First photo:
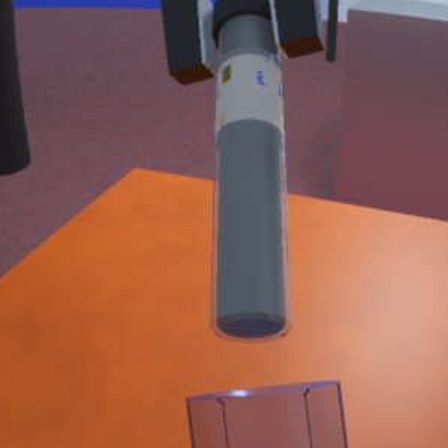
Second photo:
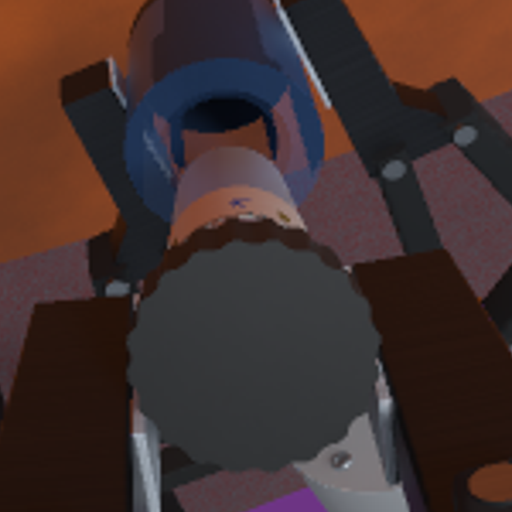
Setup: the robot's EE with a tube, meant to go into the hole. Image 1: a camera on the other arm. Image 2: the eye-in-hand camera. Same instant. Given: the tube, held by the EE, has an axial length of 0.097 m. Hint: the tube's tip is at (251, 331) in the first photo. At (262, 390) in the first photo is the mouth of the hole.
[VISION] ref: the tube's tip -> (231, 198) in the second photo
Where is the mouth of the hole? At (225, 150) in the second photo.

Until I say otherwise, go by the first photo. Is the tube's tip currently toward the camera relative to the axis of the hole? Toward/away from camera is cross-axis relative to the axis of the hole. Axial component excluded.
yes
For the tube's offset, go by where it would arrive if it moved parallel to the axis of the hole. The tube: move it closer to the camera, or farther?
Farther
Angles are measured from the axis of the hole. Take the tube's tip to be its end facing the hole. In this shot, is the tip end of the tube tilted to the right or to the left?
It's tilted to the left.
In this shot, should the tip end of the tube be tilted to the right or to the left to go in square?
It should be tilted to the right.
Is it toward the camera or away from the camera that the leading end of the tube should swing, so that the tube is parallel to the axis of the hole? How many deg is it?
away, 17°
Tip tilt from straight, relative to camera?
17° toward the camera.
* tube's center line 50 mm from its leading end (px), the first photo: (249, 133)
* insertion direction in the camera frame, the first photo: [0.12, 0.97, -0.23]
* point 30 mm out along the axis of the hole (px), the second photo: (237, 234)
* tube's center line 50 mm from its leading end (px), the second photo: (239, 258)
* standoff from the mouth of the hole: 12 mm
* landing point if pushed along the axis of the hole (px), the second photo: (226, 166)
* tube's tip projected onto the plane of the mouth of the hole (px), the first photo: (258, 391)
